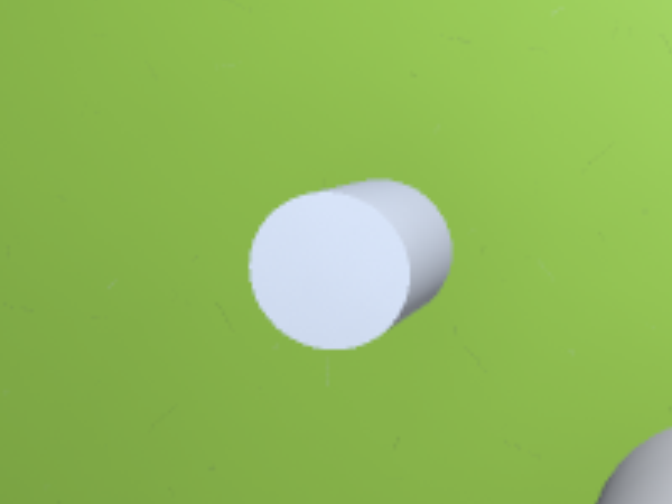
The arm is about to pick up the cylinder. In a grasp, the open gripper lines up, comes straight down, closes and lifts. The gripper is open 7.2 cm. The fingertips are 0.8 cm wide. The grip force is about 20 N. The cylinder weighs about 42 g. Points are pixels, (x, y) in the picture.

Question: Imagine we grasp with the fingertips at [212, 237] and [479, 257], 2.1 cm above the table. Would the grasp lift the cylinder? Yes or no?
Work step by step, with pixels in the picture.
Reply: Way in: clear.
The fingers overlap it by 1.5 cm from their tips.
Width at the pads: 4.0 cm
Once gripped, the pads press on it head-on.
Weight: about 42 g
Center of mass: [357, 259], 0.4 cm horizontally from the middle of where it's gripped
The pads can hold that.
Answer: Yes
